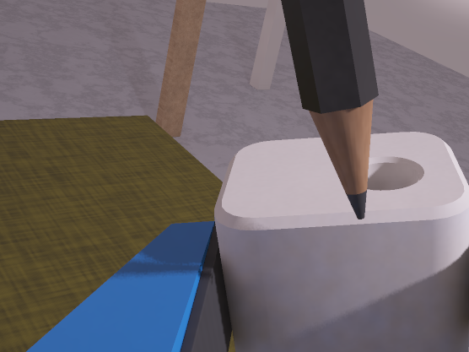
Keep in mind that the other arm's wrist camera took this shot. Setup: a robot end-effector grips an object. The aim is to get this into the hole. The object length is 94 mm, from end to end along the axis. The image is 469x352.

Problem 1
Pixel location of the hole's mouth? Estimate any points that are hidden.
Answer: (384, 172)

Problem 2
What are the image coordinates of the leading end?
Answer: (361, 217)

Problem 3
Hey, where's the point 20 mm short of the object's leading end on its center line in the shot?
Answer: (330, 44)

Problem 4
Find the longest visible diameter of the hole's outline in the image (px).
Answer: 70 px

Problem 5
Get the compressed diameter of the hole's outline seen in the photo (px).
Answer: 30 px

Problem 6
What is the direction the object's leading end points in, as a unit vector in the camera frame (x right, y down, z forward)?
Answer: [0.18, 0.93, 0.32]

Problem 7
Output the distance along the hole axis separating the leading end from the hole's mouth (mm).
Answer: 1.1 mm

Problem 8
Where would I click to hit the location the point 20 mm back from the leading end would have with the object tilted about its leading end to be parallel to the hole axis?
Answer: (352, 45)

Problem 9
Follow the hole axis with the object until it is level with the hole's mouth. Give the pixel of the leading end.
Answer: (361, 226)

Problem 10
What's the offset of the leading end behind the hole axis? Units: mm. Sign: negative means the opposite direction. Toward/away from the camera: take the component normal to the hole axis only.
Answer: -14.2

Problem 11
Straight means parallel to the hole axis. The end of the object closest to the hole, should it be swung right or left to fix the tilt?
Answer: It should be swung left.

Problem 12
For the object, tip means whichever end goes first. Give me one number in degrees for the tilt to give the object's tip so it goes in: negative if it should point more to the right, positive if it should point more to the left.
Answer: +6.7°

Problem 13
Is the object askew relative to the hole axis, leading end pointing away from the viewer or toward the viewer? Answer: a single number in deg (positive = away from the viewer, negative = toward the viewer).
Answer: -4.9

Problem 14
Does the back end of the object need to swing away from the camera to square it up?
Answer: No
